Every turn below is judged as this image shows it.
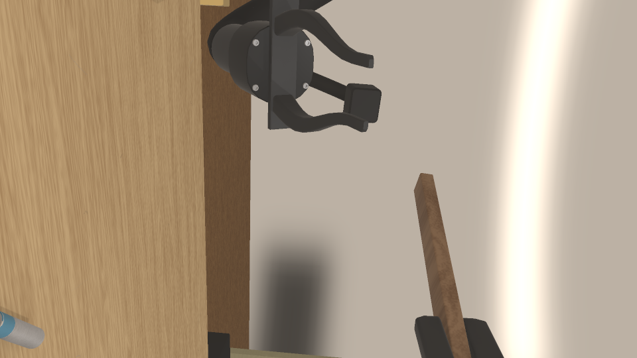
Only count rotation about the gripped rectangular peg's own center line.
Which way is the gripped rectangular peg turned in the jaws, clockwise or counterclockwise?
clockwise
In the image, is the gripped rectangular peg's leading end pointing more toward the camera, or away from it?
away
